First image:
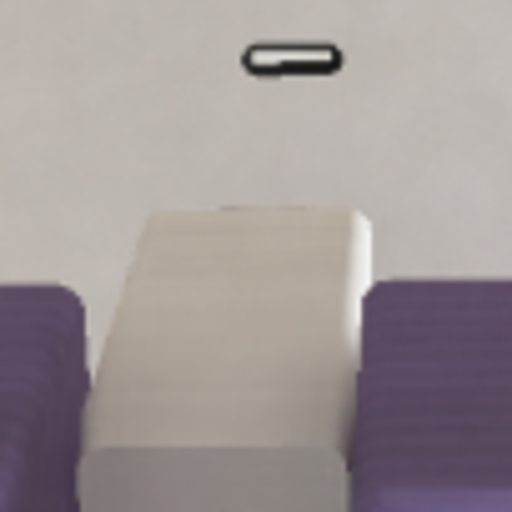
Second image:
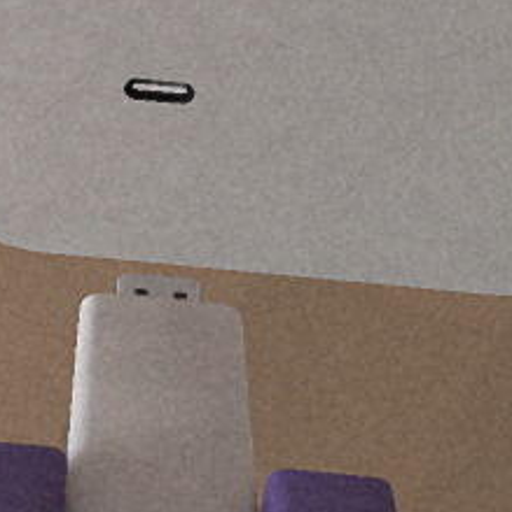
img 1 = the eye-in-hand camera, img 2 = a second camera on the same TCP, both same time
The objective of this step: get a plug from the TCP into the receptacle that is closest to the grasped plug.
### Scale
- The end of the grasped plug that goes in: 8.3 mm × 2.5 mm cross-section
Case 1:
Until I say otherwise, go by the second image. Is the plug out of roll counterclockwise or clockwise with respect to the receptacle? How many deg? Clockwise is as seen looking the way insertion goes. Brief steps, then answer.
Across its tip, its midline runs from (117, 281) to (200, 289)
Matched to the receptacle, that would run from (117, 281) to (200, 289)
So it's rolled about 0°
=> 0 degrees
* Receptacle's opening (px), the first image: (292, 59)
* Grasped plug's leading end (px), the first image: (263, 221)
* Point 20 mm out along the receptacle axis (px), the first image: (280, 127)
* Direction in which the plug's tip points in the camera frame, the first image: [0.01, -0.40, 0.92]
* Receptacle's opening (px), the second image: (159, 91)
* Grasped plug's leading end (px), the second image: (159, 285)
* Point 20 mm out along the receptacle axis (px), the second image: (159, 171)
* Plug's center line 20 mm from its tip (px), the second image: (159, 416)
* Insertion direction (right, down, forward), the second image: [0.03, -0.42, 0.91]
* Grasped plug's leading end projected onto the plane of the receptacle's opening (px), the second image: (159, 91)
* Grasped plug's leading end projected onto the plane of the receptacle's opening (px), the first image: (292, 59)
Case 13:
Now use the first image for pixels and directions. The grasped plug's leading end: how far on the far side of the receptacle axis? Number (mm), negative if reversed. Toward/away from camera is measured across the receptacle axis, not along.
0.0
